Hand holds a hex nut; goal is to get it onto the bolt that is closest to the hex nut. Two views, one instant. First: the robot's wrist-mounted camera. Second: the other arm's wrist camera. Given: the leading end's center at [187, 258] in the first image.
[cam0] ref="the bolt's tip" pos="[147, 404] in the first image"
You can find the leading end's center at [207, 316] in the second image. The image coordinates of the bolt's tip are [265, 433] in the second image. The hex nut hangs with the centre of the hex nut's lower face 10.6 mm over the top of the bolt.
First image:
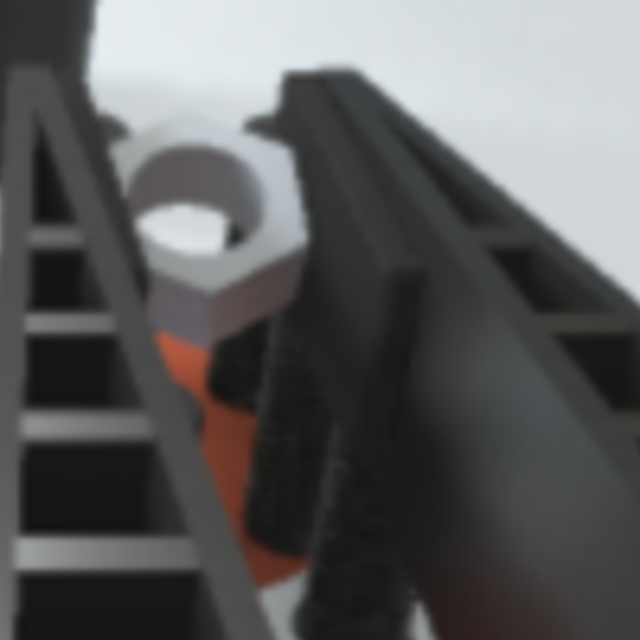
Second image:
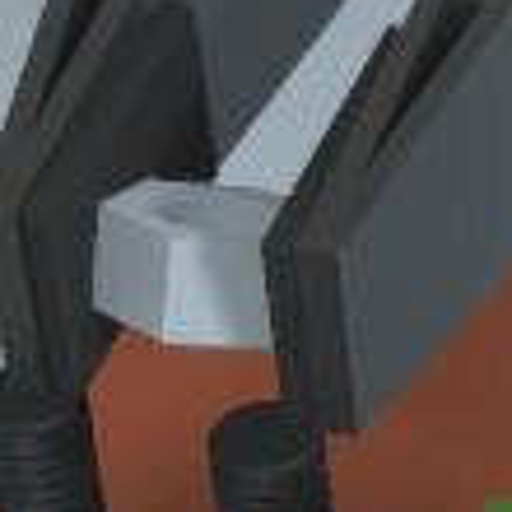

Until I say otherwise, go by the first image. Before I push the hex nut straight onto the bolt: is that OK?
No. Tilt the hex nut's top 22° away from the camera, pivoting on its leading end. Shift the hex nut 1.4 mm left and 2.5 mm toward the camera. Then slide it straight on.
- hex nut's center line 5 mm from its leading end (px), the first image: [194, 214]
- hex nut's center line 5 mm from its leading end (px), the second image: [215, 240]
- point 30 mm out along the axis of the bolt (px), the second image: [214, 36]
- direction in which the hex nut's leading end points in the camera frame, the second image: [-0.14, 0.92, 0.37]
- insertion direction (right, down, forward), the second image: [0.05, 0.75, 0.66]
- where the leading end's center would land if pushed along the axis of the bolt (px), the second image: [225, 448]
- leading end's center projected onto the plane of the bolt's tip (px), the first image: [170, 385]
